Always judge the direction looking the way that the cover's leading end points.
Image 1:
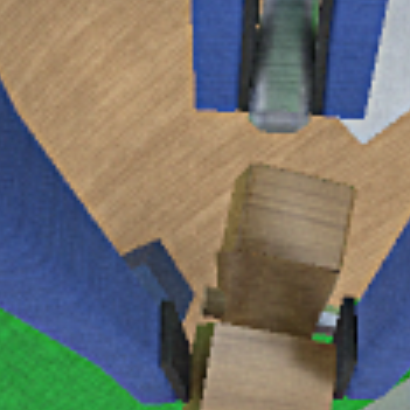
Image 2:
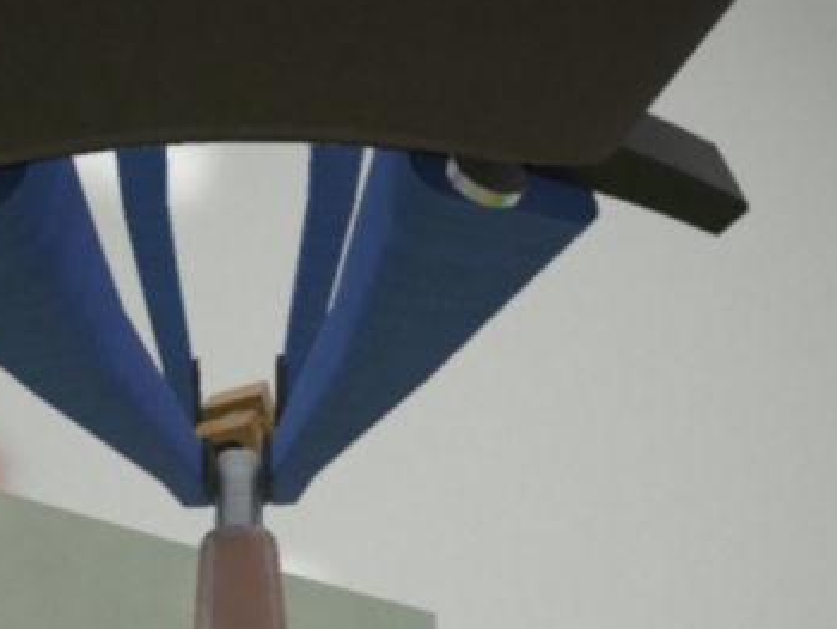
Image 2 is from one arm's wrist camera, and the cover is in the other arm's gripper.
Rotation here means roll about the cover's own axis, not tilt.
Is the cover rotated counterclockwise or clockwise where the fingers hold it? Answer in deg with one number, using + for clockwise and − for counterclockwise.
14.5
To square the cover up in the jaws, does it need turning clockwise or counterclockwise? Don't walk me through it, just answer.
counterclockwise
